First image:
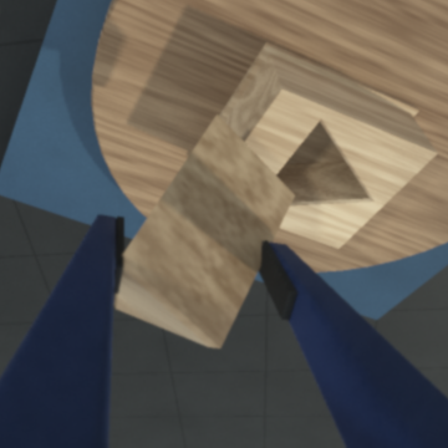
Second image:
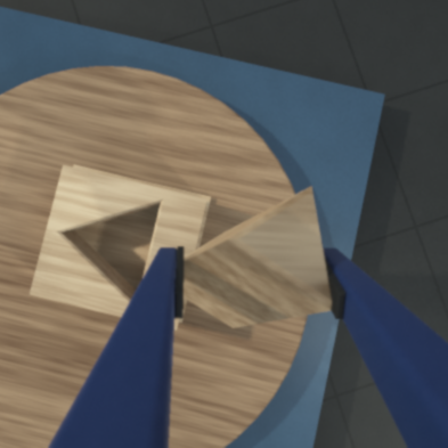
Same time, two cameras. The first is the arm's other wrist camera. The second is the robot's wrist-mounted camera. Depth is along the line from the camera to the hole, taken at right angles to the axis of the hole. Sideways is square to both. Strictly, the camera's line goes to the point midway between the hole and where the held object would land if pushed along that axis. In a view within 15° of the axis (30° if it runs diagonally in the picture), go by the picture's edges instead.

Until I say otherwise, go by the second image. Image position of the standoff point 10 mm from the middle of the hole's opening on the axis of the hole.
(114, 248)

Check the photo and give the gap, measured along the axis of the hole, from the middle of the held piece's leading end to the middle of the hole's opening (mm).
11 mm

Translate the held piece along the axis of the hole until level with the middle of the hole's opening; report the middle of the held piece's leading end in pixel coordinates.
(201, 274)

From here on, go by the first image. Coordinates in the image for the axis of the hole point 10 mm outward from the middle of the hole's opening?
(321, 200)

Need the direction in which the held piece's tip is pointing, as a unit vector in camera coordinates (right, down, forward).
[0.52, -0.68, 0.52]

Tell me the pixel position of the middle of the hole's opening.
(313, 178)

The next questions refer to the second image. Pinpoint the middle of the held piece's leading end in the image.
(202, 278)

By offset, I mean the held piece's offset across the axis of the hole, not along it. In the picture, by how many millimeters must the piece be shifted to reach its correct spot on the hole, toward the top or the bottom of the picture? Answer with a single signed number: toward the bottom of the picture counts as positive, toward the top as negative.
-10 mm

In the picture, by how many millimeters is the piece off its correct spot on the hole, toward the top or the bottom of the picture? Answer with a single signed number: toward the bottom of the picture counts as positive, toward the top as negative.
+10 mm

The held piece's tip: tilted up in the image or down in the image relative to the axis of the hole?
Down

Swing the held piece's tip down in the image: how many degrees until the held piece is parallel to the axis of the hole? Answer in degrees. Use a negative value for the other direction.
-17

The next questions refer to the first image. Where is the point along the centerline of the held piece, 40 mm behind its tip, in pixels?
(167, 275)

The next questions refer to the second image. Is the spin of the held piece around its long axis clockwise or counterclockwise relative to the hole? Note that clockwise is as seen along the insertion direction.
Counterclockwise

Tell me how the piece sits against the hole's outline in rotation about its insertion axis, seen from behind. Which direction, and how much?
Counterclockwise, 13 degrees

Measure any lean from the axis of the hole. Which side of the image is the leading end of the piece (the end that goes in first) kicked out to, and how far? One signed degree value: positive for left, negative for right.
25°

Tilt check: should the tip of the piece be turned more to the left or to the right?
right

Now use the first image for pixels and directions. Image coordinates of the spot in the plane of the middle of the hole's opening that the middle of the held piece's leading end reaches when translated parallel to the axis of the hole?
(232, 138)

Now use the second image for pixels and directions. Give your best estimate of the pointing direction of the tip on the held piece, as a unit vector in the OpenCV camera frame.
[-0.43, 0.36, 0.83]

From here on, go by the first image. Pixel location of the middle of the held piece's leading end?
(236, 160)

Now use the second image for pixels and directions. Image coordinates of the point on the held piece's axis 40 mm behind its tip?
(272, 251)

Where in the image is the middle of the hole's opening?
(118, 246)

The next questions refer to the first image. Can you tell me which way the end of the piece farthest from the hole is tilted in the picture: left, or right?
Left

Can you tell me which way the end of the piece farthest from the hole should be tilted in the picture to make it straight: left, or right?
Right
